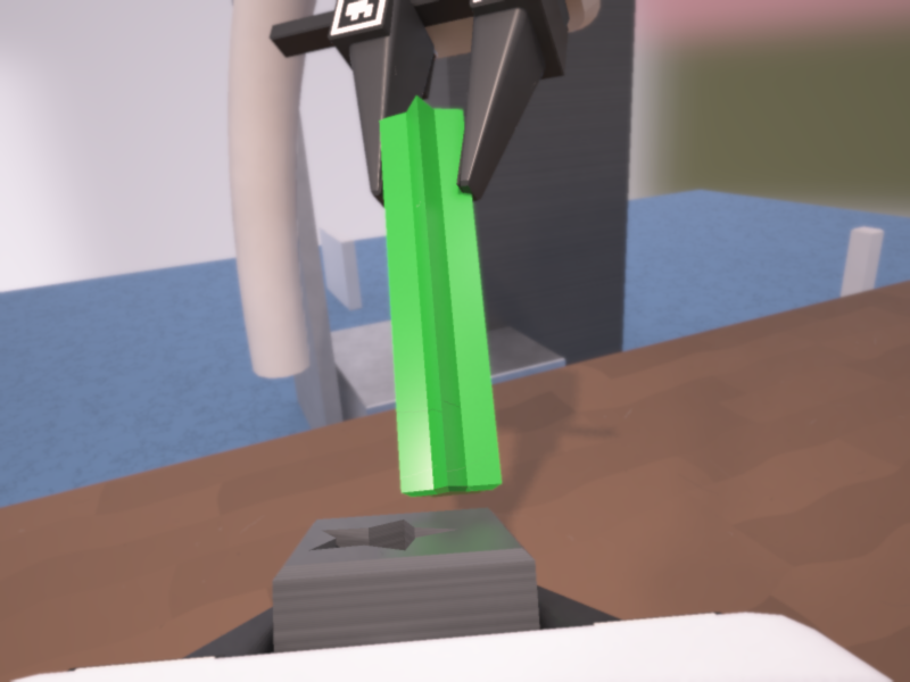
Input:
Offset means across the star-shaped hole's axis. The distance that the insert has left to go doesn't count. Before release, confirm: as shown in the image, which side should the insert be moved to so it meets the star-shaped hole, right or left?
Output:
Left
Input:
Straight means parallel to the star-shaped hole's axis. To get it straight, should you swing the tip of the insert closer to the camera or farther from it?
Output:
farther
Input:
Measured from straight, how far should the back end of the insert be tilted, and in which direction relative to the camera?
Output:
11°, toward the camera
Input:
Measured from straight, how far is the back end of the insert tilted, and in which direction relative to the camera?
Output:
11°, away from the camera
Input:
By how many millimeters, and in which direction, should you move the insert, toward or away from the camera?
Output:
23 mm toward the camera
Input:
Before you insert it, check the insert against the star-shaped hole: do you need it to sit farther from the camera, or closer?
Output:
Closer
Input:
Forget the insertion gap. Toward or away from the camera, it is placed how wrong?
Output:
Too far away from the camera
